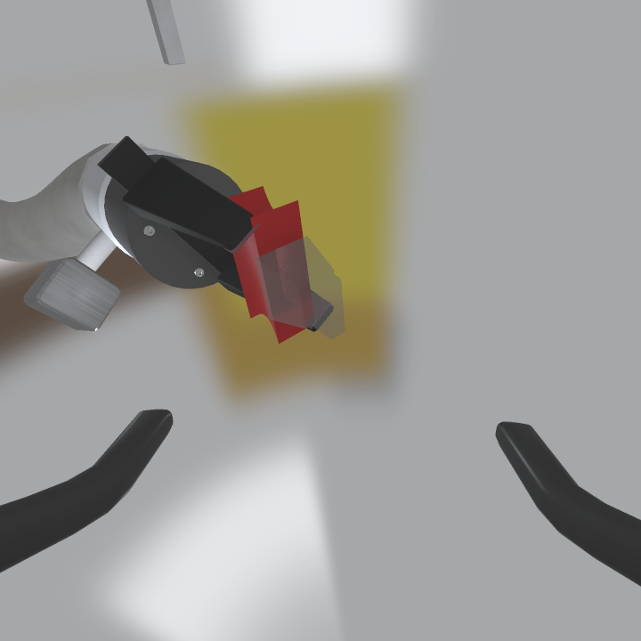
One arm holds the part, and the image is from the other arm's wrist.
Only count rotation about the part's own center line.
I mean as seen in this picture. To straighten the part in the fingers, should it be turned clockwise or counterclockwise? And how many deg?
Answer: Counterclockwise, 28°
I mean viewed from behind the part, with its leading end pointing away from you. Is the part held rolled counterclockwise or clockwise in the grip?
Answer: Counterclockwise
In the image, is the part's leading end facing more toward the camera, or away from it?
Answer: Toward
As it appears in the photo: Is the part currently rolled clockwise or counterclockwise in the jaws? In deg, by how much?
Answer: Clockwise, 28°
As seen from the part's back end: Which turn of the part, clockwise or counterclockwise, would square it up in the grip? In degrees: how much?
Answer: Clockwise, 28°
